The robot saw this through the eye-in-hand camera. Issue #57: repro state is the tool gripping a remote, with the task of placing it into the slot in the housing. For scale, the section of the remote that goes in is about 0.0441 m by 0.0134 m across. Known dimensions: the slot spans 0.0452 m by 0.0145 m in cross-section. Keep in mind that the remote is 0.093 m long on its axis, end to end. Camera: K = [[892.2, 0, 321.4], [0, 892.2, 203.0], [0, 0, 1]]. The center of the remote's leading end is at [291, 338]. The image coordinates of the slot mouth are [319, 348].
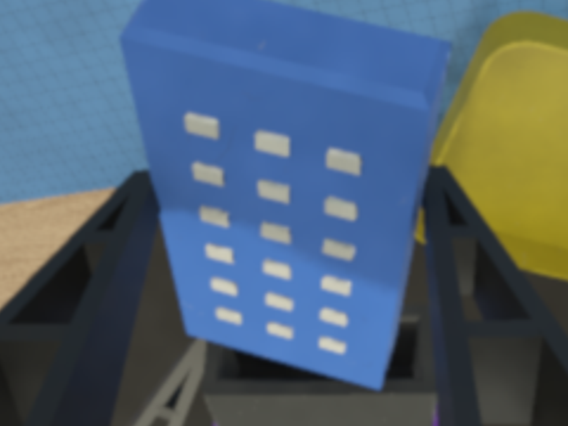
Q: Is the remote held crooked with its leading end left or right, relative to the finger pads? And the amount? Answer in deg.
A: 4 degrees left

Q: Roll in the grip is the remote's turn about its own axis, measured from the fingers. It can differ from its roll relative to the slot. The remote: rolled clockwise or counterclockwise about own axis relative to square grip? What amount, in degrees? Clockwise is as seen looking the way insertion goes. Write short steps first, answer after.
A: Across its leading end, its midline runs from [205, 313] to [381, 363]
Square in the fingers, that would run from [199, 335] to [384, 340]
So it's rolled about 16° clockwise
=> 16 degrees clockwise

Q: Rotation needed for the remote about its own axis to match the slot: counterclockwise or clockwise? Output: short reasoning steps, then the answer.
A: Across its leading end, its midline runs from [205, 313] to [381, 363]
Matched to the slot, that would run from [199, 335] to [384, 340]
So it's rolled about 16° clockwise
=> counterclockwise

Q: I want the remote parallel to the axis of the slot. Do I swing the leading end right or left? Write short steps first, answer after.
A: Leading end at [291, 338]
50 mm back along its center line: [289, 210]
If it were straight, that would be at [269, 211]
The difference has a component of 20.1 px right
At about 5.67 px/mm, that's 20.1 / 5.67 = 3.5 mm
Its rear end leans asin(3.5 / 50) = 4° that way, so its leading end points left
=> right
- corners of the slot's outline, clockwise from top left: [225, 321], [416, 319], [419, 377], [220, 378]
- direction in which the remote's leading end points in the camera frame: [-0.02, 0.57, 0.82]
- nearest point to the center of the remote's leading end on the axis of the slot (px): [317, 331]
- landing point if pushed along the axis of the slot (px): [294, 354]
